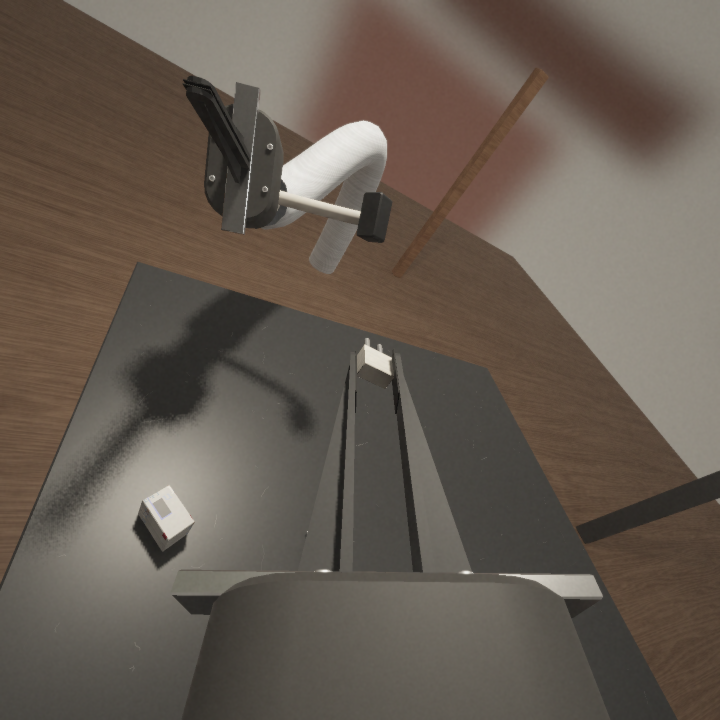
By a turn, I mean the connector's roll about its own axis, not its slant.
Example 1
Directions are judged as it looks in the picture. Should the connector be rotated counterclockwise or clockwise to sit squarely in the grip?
Counterclockwise
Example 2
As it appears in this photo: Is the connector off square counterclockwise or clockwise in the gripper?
Clockwise
